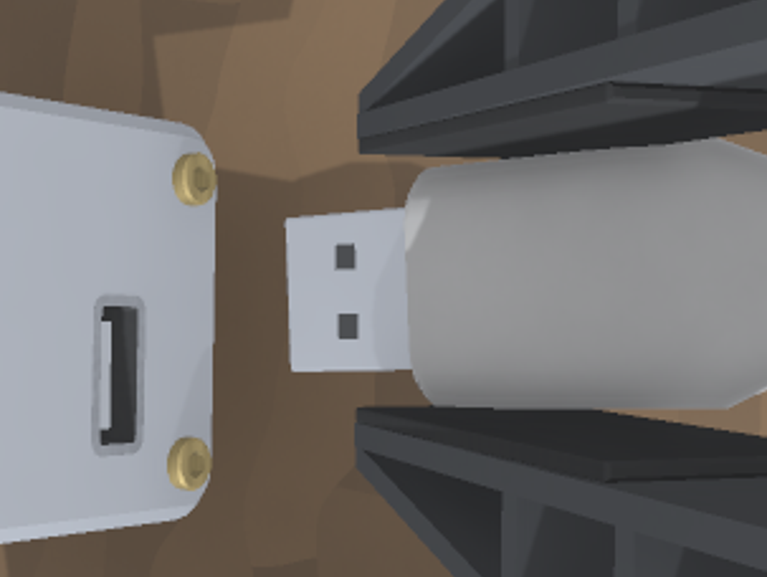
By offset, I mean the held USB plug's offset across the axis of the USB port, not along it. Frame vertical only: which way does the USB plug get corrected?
Toward the bottom

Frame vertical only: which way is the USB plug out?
Toward the top

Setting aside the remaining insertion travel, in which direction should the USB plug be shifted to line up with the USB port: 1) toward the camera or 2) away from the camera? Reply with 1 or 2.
2

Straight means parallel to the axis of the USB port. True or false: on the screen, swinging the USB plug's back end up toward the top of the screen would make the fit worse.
True
